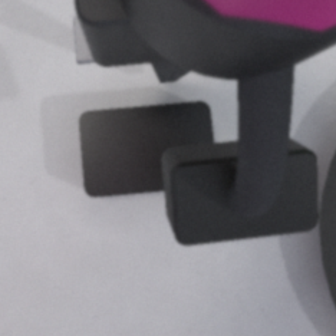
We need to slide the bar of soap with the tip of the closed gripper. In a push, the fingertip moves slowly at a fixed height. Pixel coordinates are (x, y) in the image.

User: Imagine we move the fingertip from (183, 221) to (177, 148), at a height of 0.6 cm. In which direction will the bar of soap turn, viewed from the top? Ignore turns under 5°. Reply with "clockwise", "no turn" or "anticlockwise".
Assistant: anticlockwise
